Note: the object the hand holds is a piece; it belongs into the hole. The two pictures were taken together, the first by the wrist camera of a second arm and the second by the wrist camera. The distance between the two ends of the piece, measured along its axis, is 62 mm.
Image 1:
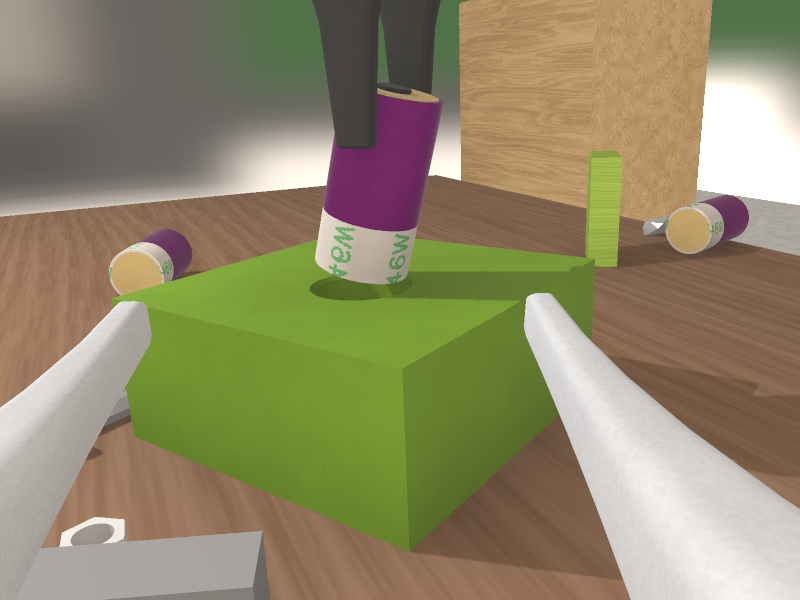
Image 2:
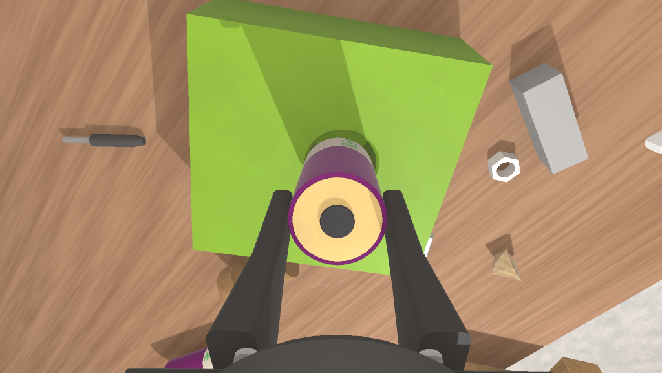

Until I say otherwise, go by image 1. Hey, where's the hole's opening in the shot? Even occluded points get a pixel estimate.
(361, 285)
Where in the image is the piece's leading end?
(361, 265)
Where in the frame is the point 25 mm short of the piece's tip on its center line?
(373, 198)
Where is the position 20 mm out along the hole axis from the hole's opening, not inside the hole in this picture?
(358, 229)
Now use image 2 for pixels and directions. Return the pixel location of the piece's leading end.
(338, 171)
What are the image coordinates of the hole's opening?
(341, 164)
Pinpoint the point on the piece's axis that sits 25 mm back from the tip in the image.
(337, 187)
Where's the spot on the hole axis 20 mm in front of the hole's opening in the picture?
(342, 185)
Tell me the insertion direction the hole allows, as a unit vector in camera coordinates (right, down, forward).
[0.02, -0.53, 0.85]
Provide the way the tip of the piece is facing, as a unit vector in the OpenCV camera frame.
[0.02, -0.30, 0.95]
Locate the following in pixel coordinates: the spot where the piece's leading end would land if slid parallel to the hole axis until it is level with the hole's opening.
(338, 165)
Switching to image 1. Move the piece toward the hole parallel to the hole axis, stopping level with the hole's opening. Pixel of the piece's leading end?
(362, 284)
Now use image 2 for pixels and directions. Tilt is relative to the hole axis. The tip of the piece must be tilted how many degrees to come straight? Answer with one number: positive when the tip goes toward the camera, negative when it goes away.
+15°
